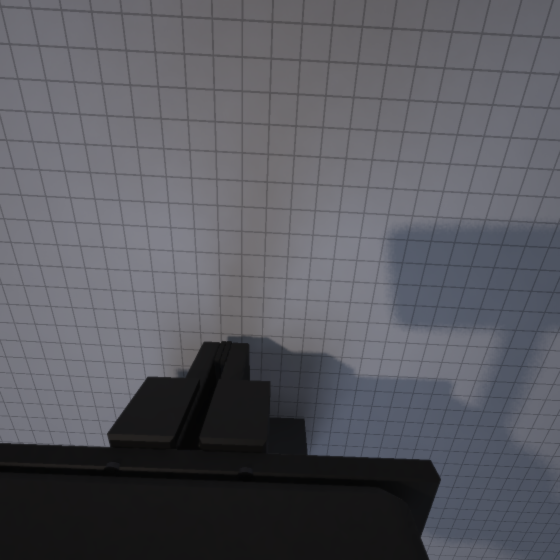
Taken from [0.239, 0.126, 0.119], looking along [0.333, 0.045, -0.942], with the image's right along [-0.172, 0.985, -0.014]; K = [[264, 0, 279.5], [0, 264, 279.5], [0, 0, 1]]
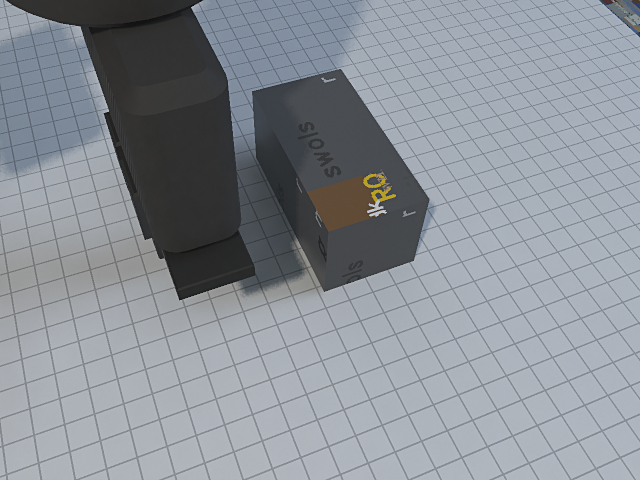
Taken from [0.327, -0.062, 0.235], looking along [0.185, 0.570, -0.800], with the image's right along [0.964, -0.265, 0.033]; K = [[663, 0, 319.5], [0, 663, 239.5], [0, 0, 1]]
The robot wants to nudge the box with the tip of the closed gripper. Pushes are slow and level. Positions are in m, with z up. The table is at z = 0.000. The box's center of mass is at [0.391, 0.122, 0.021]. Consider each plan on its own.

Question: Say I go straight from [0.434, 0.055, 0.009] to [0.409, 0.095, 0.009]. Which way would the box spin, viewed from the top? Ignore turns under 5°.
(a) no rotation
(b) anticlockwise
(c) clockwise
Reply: a

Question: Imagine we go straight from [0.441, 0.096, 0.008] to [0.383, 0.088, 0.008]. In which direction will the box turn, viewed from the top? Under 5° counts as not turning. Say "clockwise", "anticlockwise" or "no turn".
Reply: clockwise

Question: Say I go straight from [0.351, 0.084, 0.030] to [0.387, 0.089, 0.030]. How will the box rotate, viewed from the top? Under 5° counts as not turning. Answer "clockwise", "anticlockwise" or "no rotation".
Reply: anticlockwise

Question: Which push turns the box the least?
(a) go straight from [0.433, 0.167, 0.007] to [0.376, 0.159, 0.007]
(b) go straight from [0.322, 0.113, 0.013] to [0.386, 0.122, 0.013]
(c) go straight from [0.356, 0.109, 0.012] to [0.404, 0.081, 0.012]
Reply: (b)
